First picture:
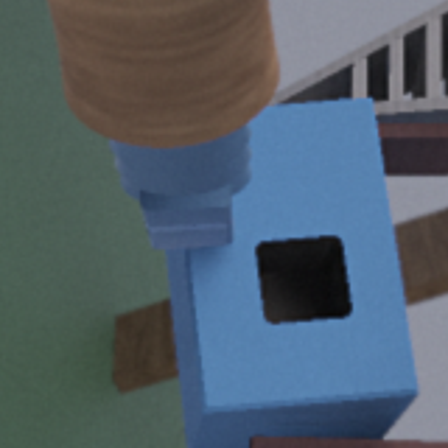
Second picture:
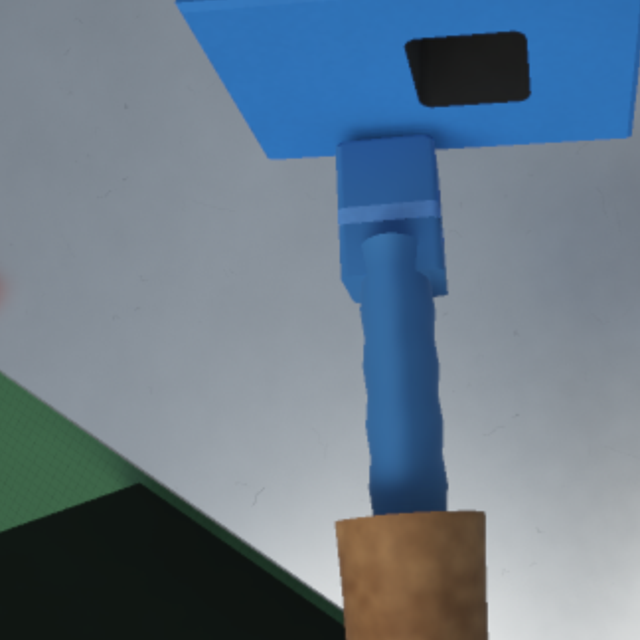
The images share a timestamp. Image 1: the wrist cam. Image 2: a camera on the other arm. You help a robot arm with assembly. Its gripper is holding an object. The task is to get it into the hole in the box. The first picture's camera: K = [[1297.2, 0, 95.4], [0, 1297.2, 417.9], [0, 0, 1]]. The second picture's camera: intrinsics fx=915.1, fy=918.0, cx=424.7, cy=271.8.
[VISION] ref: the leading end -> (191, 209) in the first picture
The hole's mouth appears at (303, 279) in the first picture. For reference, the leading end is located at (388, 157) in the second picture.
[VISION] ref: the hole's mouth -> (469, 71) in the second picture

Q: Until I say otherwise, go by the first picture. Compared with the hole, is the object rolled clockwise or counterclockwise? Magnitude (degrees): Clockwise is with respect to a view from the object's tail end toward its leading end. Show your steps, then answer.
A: Across its leading end, its midline runs from (152, 211) to (230, 206)
Matched to the hole, that would run from (152, 214) to (230, 204)
So it's rolled about 4° clockwise
So: clockwise, 4 deg

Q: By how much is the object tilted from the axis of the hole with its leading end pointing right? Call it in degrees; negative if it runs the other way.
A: 5

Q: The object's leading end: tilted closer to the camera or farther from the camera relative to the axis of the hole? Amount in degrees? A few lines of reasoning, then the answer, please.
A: Leading end at (191, 209)
30 mm back along its center line: (174, 101)
If it were straight, that would be at (209, 77)
The difference has a component of 30.2 px closer to the camera
At about 9.6 px/mm, that's 30.2 / 9.6 = 3.1 mm
Its tail end leans asin(3.1 / 30) = 6° that way, so its leading end points farther from the camera
So: farther, 6 deg

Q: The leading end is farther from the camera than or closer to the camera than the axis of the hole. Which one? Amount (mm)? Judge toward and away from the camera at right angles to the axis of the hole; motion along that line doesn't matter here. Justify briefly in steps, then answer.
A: The first picture: leading end at (191, 209), hole at (303, 279)
The second picture: leading end at (388, 157), hole at (469, 71)
Let g be the gap along the axis, d the offset away from the first picture's camera, and s the offset to the right in the first picture
s ≈ -14.6 mm
In the first picture it looks 3.1 mm out along the axis: 0.39 g + 0.92 d + 0.11 s = 3.1
In the second picture it looks 8.3 mm out along the axis: 0.81 g - 0.14 d - 0.56 s = 8.3
Solving: g = 1.0 mm, d = 4.7 mm
So: farther, 4.7 mm
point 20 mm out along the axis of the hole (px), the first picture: (331, 207)
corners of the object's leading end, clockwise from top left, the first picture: (151, 174), (229, 169), (232, 244), (153, 249)
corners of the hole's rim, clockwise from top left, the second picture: (401, 39), (526, 29), (531, 100), (420, 108)
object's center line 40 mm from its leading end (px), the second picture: (414, 574)
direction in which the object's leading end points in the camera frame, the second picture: [-0.07, -0.95, 0.29]
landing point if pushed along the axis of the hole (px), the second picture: (389, 148)
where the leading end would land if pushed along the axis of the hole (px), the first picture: (190, 212)

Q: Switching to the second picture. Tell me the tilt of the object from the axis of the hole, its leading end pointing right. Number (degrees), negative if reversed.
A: -5

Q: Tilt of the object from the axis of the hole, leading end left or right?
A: left

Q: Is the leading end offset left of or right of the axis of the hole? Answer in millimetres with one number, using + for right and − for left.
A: -7.5

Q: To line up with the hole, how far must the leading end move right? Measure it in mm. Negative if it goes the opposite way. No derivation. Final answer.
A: 7.5
